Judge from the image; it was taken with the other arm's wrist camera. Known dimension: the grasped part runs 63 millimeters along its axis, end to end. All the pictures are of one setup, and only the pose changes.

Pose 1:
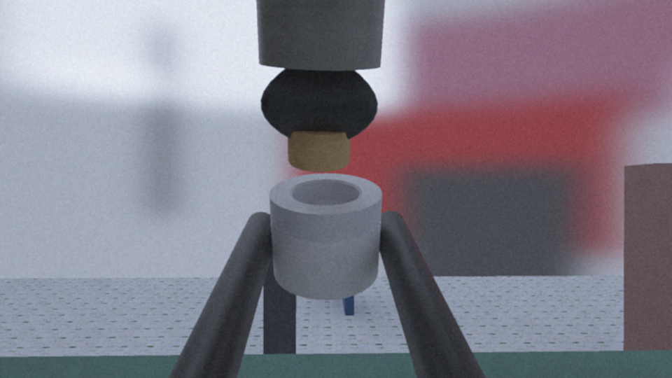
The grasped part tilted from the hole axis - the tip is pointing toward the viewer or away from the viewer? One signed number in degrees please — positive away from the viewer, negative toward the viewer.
+1

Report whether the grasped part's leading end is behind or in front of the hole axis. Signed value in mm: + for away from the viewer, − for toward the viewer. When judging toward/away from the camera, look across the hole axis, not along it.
-0.1

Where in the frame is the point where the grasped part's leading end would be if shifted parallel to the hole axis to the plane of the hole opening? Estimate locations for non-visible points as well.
[319, 191]

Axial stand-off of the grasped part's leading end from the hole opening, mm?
8.2 mm

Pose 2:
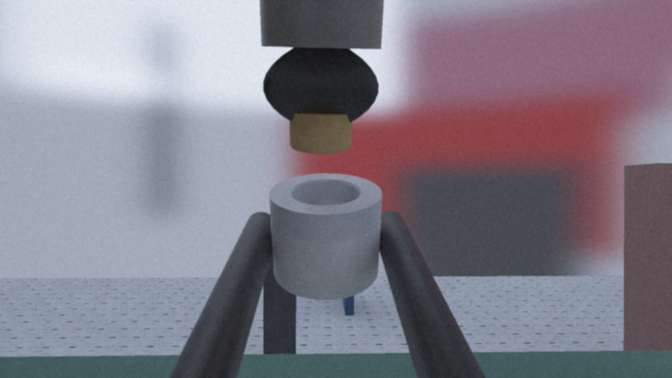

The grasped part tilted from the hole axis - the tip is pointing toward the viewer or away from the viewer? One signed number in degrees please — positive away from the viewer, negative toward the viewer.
-2

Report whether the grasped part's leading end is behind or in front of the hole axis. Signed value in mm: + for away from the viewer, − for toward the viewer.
+1.6

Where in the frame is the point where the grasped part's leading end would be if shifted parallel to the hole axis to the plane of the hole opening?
[321, 189]

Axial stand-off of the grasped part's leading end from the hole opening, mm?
11.8 mm
